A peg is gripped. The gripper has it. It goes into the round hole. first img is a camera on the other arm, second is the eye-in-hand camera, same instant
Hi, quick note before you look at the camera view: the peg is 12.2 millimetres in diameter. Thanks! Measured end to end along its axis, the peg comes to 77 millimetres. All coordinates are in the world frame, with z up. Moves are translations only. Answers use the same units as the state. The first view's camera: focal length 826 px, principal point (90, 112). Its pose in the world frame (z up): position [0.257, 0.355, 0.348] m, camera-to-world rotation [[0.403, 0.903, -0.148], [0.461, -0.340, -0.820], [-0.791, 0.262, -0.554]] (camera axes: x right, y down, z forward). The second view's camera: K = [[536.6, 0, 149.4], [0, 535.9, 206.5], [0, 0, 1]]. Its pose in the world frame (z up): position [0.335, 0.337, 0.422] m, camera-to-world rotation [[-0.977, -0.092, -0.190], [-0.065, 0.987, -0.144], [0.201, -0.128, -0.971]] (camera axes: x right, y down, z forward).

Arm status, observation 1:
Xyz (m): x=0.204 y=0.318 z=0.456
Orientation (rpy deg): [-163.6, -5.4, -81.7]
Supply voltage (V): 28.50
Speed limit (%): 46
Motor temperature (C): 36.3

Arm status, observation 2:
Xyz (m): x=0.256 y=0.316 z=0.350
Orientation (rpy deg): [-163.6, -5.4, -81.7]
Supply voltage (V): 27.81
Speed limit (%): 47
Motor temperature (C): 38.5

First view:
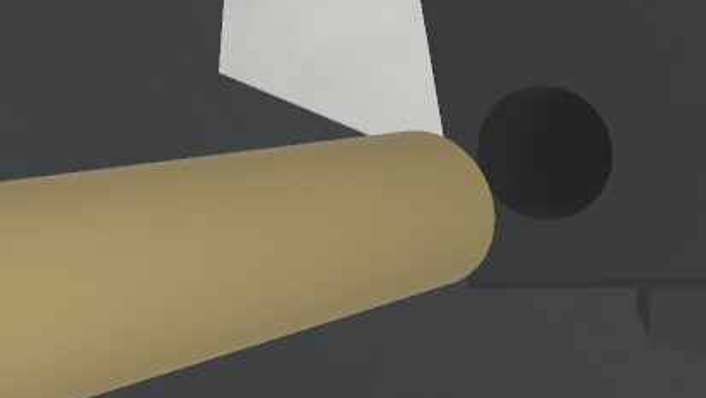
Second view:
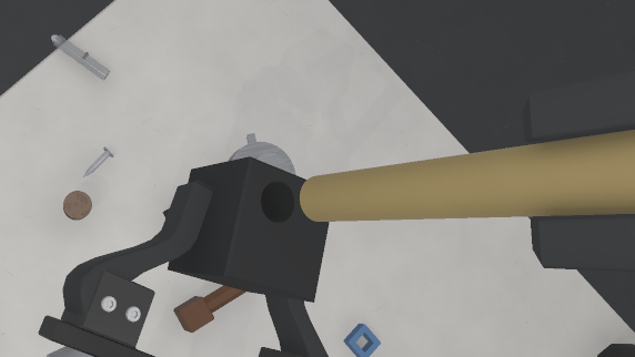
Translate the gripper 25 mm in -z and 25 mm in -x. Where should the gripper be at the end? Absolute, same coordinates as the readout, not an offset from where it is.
x=0.231 y=0.316 z=0.325
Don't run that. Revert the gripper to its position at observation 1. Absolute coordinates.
x=0.204 y=0.318 z=0.456
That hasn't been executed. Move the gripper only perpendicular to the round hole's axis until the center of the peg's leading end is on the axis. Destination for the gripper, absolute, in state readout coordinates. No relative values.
x=0.252 y=0.315 z=0.349
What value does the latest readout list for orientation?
[-163.6, -5.4, -81.7]
